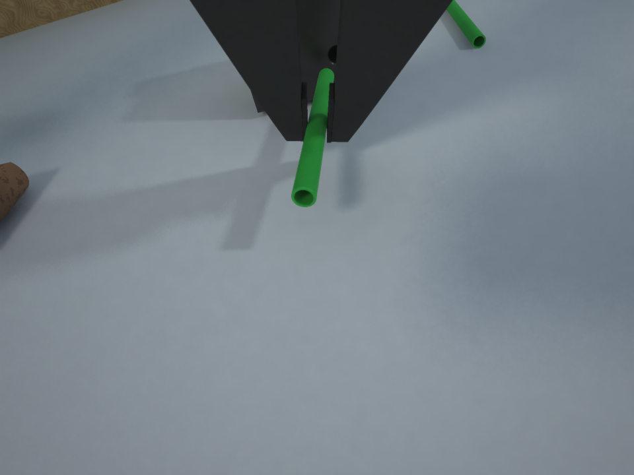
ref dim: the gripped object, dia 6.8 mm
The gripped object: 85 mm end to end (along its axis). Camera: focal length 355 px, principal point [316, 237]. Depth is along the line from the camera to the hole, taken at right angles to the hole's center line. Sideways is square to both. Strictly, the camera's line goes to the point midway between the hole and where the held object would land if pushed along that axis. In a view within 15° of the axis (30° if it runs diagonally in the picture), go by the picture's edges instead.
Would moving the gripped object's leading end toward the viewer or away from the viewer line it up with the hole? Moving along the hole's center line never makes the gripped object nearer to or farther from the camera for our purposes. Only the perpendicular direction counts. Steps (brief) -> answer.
Tip at [326, 76], hole at [336, 55]
Gap along the axis ≈ 14.6 mm
Pushed straight in, it lands at [322, 64]
Its miss has a component of 2.5 px away from the viewer
Scale that way ≈ 2.23 px/mm
Offset = 2.5 / 2.23 = 1.1 mm
Final answer: toward

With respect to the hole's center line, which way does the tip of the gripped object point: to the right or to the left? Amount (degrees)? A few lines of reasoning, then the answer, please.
Tip at [326, 76]
50 mm back along its center line: [315, 132]
If it were straight, that would be at [345, 130]
The difference has a component of 27.6 px to the left
At about 3.01 px/mm, that's 27.6 / 3.01 = 9.2 mm
Its tail end leans asin(9.2 / 50) = 11° that way, so its tip points to the right
Final answer: 11° right
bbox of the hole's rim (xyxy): [328, 45, 344, 63]
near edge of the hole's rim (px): [333, 46]
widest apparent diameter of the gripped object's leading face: 16 px
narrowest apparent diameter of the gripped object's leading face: 15 px
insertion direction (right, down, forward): [-0.11, -0.69, 0.72]
